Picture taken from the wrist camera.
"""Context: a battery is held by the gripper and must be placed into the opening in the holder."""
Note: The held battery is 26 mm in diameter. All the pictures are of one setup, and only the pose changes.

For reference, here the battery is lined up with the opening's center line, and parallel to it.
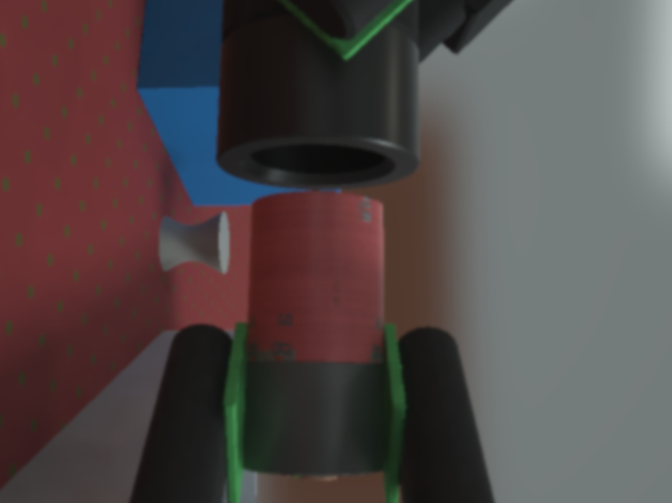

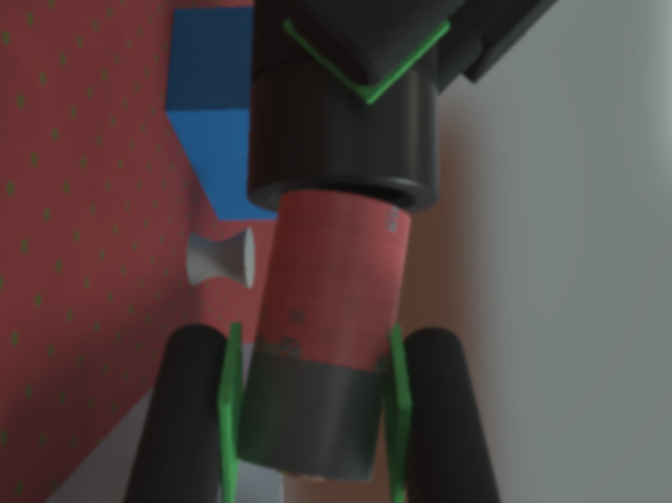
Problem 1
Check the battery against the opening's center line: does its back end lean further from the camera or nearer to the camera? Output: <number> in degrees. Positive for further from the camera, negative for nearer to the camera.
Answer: 0

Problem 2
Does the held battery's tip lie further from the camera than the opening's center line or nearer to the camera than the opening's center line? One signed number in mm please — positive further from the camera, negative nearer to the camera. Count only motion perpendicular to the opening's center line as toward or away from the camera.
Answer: -10.9

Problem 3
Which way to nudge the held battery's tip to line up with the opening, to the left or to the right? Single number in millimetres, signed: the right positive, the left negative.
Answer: -0.6

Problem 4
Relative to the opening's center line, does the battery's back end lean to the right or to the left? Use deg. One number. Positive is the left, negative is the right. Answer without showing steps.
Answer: 9
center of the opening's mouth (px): x=342, y=200
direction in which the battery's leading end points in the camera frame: [0.17, -0.96, 0.23]

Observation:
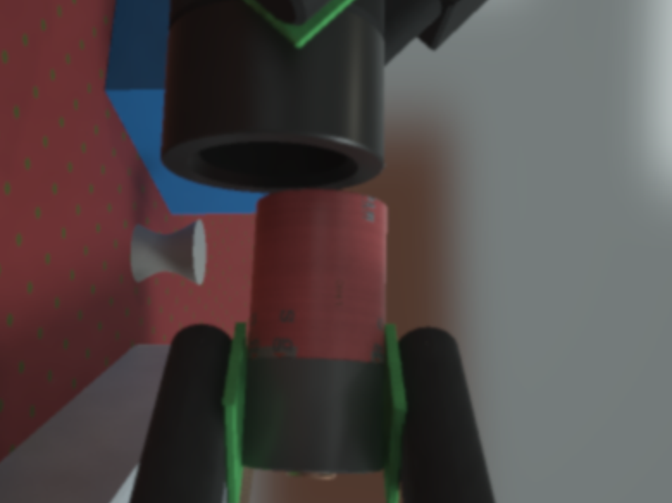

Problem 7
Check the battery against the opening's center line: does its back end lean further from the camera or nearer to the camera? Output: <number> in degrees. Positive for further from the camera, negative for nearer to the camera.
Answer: -1

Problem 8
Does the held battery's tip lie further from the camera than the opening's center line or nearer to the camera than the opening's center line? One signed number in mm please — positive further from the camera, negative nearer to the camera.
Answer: 15.2

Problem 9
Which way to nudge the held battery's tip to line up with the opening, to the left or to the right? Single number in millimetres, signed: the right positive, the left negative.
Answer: -9.3

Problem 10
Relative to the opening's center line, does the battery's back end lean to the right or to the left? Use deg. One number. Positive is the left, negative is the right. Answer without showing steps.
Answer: 1
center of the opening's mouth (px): x=273, y=167
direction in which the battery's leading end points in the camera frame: [0.04, -0.96, 0.27]

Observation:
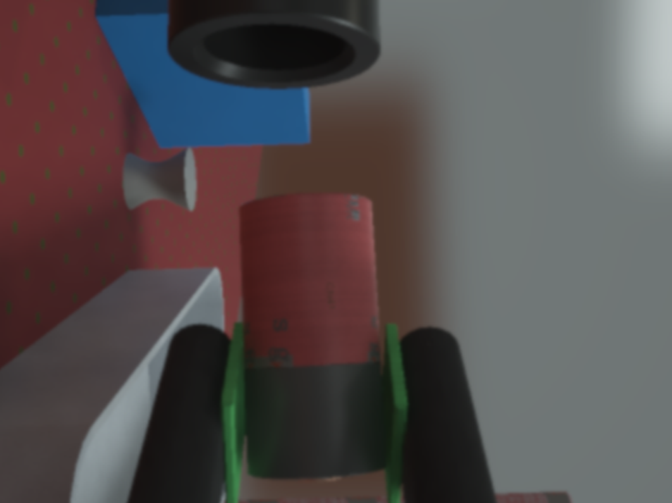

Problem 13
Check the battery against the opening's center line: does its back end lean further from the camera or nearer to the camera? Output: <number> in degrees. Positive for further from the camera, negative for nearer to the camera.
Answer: 0

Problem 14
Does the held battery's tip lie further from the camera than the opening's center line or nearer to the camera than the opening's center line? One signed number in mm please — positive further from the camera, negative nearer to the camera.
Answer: 9.7

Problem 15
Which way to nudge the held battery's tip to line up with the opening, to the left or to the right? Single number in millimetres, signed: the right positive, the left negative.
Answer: -5.9

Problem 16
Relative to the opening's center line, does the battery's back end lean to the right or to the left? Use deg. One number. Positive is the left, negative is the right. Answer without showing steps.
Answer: -3
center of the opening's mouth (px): x=274, y=55
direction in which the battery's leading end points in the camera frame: [-0.05, -0.98, 0.20]

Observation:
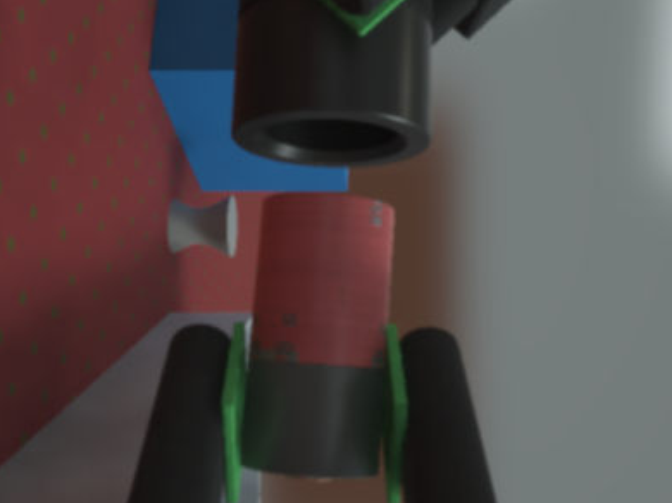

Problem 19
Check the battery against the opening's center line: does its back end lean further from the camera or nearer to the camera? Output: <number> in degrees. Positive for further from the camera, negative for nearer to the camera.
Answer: 1

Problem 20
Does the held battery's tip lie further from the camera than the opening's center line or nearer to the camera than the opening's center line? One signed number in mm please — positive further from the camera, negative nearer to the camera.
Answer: -2.2

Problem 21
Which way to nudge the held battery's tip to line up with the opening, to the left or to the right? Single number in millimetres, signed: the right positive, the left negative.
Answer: 0.1

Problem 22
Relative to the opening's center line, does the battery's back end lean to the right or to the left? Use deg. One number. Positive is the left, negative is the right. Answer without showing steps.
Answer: 2
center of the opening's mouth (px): x=330, y=142
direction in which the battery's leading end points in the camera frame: [0.07, -0.97, 0.22]

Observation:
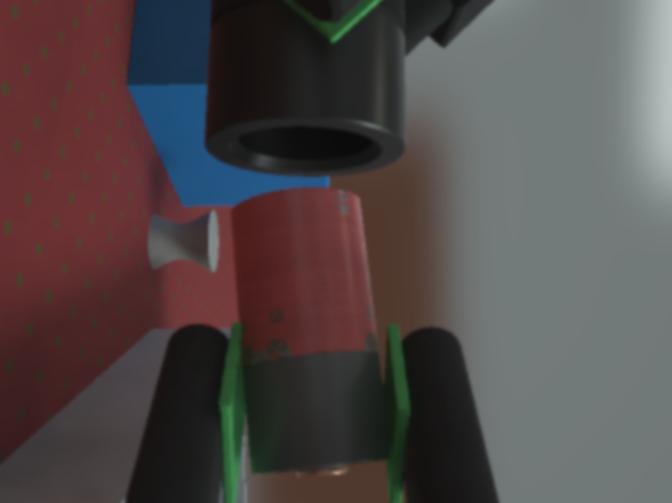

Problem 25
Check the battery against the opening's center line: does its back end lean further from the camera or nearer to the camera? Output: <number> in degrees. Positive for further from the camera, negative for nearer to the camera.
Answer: -4

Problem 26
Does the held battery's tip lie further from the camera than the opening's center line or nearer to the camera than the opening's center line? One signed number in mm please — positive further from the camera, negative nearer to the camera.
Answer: 1.6

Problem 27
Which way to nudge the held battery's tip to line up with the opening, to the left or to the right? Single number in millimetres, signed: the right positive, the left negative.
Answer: 1.8

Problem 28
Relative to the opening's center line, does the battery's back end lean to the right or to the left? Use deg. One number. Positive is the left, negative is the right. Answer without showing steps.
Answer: -7
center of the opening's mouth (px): x=305, y=150
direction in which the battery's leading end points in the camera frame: [-0.11, -0.95, 0.31]

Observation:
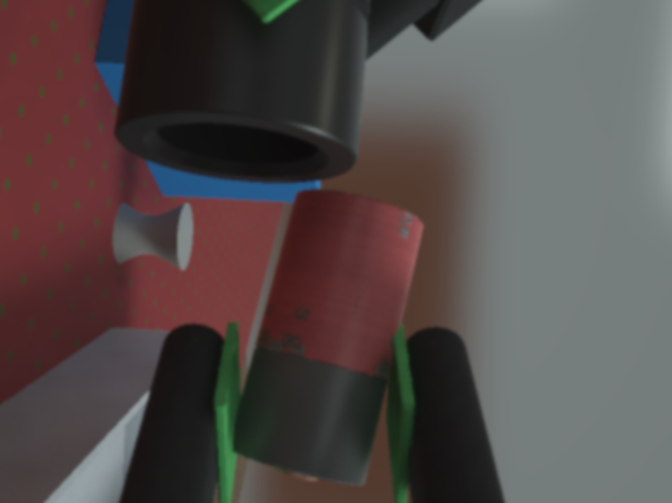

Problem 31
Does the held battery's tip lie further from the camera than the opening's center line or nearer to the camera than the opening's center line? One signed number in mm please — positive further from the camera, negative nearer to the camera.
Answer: 26.0

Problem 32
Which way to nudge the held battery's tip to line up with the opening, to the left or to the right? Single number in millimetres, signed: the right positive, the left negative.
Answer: -23.1

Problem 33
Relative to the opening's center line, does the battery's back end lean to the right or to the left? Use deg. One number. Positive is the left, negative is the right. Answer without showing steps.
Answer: 9
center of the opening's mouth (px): x=236, y=152
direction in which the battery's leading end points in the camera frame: [0.24, -0.94, 0.24]

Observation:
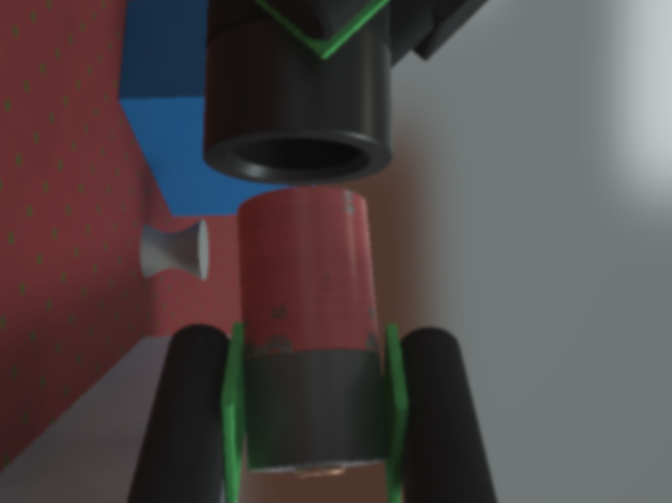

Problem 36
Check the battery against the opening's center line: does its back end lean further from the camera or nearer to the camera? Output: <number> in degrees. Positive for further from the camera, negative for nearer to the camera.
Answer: -5

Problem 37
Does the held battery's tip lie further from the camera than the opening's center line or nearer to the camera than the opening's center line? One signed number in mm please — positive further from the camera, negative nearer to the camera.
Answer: -7.4

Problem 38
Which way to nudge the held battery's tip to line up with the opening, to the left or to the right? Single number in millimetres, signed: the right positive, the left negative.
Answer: -0.7

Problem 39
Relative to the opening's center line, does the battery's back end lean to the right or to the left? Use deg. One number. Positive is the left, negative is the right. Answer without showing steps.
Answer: -4
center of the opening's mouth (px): x=298, y=161
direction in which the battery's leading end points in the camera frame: [-0.08, -0.94, 0.34]
